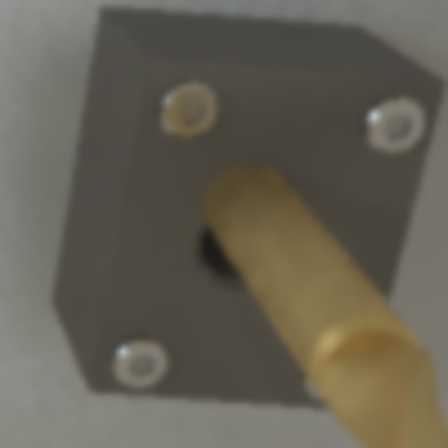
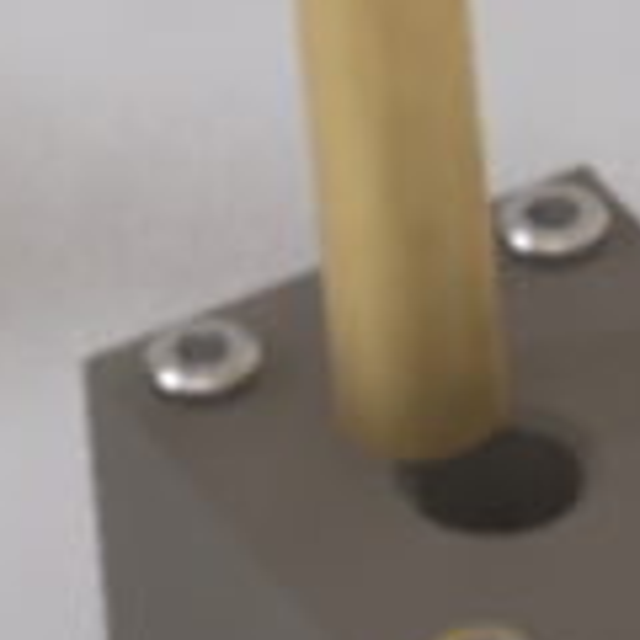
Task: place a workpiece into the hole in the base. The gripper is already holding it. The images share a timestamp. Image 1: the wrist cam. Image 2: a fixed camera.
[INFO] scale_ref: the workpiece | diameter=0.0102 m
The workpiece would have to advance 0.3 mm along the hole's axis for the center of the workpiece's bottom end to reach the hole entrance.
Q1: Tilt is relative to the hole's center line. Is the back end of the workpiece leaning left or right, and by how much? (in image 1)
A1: Left, 2°
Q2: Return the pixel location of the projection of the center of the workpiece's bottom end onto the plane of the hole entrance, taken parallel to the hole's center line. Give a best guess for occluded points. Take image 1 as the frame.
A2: [242, 199]
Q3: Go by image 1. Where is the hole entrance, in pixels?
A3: [245, 246]
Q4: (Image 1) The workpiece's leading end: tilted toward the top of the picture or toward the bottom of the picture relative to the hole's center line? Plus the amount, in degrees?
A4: 0°
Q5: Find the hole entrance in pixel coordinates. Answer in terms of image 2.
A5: [497, 468]
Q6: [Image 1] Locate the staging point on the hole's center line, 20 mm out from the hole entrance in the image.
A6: [303, 320]
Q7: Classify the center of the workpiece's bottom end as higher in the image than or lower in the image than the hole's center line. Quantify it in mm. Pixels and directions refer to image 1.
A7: higher, 6.3 mm
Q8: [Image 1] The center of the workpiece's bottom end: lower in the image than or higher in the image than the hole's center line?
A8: higher
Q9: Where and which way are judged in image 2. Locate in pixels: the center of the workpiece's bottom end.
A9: [423, 418]
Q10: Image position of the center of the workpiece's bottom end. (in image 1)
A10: [243, 199]
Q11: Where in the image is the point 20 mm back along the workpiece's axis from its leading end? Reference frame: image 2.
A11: [397, 159]
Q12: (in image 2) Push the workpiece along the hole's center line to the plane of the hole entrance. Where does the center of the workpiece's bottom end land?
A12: [423, 422]
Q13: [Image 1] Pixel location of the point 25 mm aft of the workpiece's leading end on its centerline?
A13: [310, 289]
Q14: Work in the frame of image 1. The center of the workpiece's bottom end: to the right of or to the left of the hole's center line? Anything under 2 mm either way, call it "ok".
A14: ok
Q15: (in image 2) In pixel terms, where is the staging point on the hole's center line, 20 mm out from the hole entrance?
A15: [483, 204]
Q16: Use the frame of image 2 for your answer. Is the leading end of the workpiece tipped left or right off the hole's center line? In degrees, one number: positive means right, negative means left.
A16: 2
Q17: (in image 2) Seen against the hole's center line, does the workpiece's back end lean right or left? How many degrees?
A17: left, 2°
